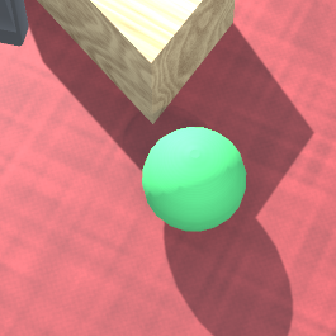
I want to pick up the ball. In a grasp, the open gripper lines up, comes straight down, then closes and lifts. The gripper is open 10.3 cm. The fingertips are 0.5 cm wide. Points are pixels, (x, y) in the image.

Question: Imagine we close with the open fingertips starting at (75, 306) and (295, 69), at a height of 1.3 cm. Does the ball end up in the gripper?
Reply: Yes.
